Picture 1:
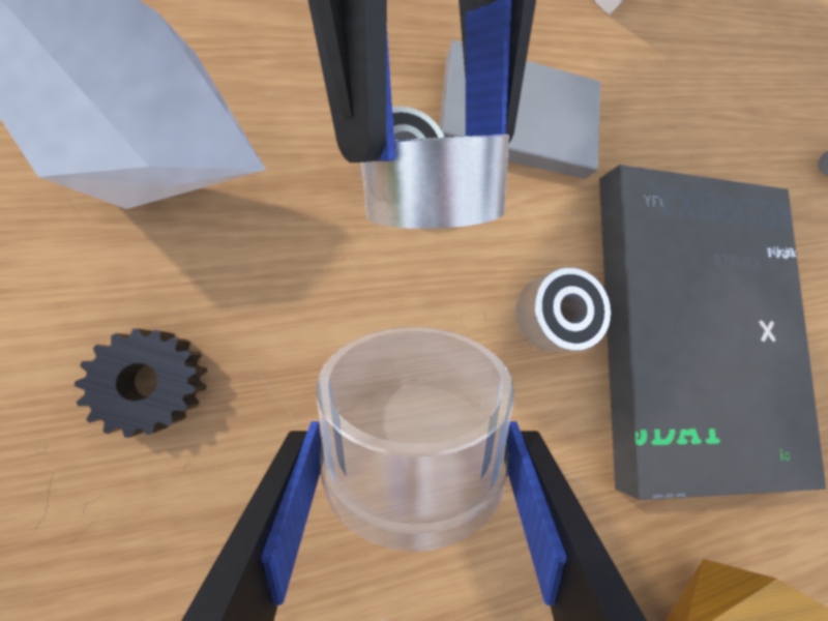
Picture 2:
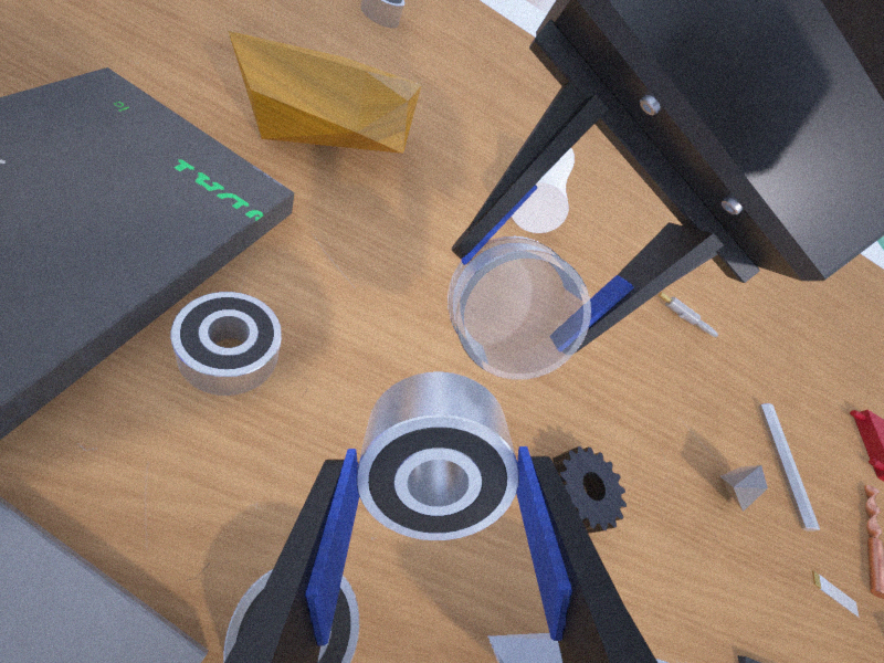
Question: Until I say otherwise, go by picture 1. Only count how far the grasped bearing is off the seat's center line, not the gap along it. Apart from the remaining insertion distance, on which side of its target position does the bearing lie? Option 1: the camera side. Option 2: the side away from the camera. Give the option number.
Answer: 2
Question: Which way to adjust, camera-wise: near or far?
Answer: Near.
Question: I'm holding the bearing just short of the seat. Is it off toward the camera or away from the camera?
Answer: It's off away from the camera.
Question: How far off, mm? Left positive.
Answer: -3.2 mm
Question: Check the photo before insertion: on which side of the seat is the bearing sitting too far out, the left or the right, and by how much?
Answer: The right, 3.2 mm
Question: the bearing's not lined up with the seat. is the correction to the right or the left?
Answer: to the left
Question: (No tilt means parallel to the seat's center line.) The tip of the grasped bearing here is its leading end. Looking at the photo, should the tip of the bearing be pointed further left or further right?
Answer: It should be pointed further left.
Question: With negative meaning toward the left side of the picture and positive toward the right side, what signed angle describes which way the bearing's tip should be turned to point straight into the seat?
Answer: -4°
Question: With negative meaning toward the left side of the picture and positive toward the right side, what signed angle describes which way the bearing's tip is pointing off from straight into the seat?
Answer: +4°
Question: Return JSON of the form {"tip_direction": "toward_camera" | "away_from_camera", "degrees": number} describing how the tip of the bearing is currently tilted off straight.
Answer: {"tip_direction": "toward_camera", "degrees": 4}
